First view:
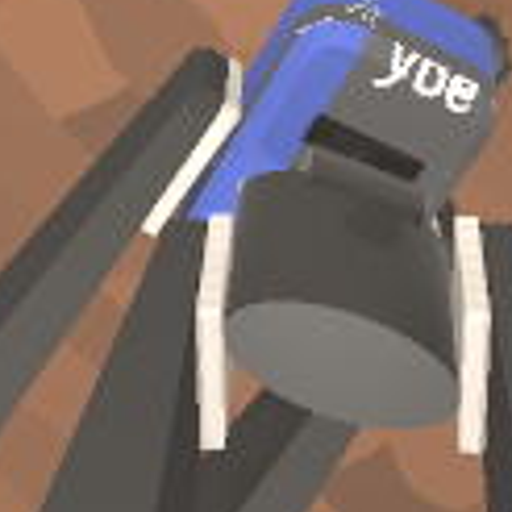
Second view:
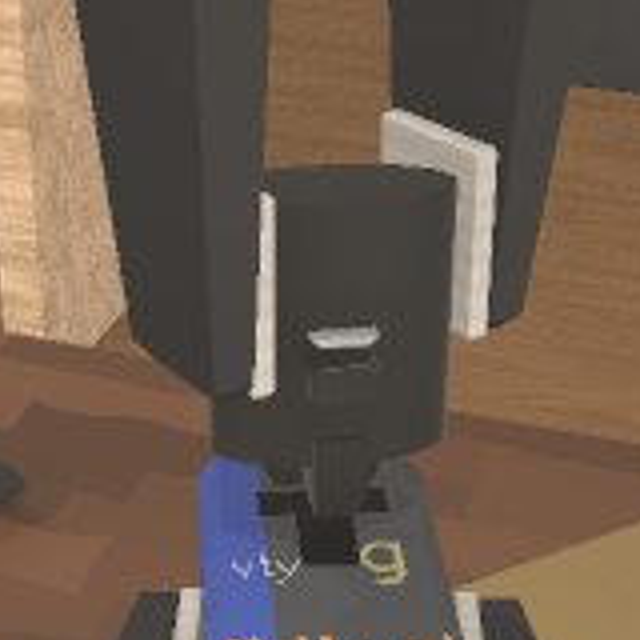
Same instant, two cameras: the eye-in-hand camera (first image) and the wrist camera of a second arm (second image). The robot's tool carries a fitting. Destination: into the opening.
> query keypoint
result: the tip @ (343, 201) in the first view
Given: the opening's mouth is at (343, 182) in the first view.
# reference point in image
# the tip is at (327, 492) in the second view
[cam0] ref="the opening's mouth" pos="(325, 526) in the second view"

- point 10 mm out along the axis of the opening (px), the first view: (339, 235)
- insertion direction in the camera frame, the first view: [0.07, -0.53, 0.85]
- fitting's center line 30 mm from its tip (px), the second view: (331, 192)
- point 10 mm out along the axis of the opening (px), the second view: (328, 440)
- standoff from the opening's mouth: 3.9 mm
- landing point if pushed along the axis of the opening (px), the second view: (326, 525)
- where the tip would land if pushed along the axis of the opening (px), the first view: (345, 181)

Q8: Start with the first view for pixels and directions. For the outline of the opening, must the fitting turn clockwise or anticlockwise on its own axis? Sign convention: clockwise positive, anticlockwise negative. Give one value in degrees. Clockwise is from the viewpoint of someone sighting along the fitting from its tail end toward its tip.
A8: 5

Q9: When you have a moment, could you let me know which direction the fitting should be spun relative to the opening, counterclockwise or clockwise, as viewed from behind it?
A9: Clockwise

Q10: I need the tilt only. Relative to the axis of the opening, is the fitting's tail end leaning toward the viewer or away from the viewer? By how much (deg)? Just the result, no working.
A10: toward, 5 degrees

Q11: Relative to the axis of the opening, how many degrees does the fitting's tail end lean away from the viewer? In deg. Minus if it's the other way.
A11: -5

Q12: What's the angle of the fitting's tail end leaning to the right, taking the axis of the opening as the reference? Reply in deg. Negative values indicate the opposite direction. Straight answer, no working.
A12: 2

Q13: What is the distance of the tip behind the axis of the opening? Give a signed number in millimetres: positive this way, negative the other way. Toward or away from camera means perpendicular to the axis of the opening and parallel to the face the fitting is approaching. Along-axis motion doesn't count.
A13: -0.2
